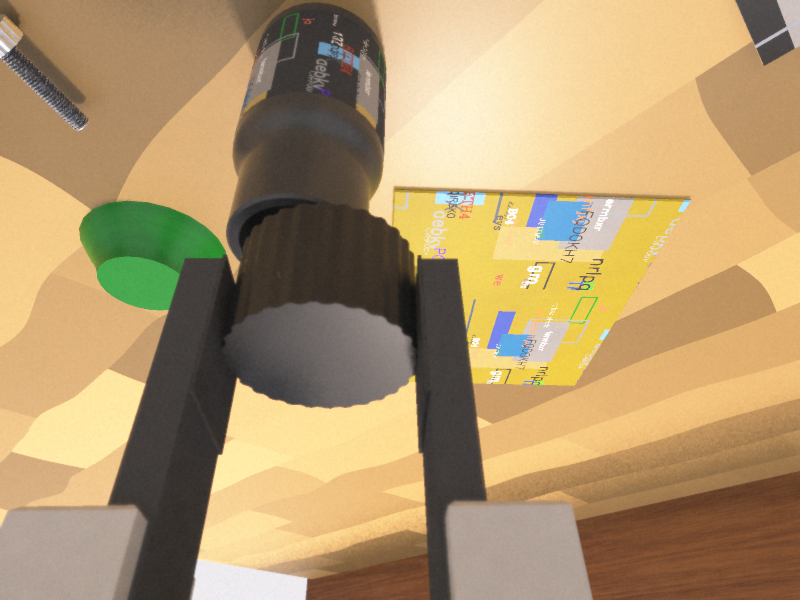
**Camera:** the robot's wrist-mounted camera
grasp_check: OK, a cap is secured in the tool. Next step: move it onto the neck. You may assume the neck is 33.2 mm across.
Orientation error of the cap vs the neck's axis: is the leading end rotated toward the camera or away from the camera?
away
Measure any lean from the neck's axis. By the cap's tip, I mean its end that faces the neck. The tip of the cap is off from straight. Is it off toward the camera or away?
away
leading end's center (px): (329, 266)
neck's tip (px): (297, 246)
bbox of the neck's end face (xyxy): [228, 197, 364, 287]
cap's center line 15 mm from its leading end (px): (325, 318)
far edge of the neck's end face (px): (294, 286)
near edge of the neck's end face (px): (301, 198)
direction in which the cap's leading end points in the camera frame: [-0.01, -0.78, 0.62]
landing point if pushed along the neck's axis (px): (331, 247)
